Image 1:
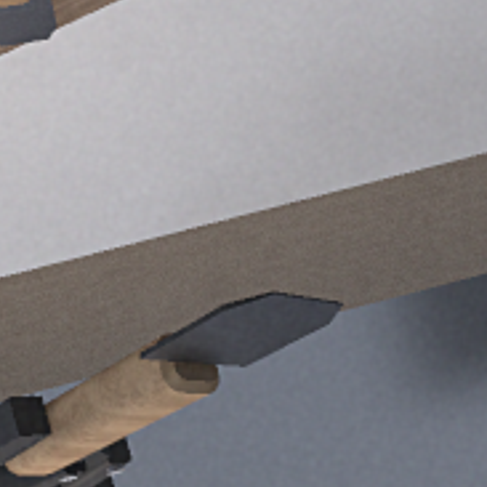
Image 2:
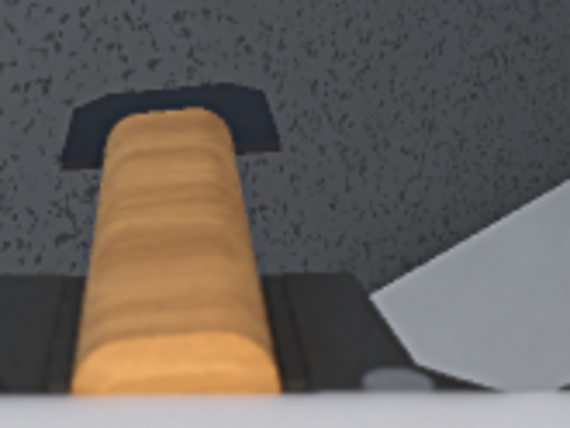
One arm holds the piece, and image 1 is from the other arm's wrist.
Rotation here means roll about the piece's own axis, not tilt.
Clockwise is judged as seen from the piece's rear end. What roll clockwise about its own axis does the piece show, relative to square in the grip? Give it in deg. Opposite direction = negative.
-4.9

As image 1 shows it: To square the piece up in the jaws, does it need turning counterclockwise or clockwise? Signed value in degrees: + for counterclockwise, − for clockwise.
4.9

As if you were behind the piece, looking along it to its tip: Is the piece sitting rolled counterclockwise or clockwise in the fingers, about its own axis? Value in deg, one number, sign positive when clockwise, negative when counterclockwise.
-4.9

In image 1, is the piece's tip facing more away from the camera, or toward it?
Toward

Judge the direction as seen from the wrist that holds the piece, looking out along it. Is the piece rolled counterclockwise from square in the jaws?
Yes
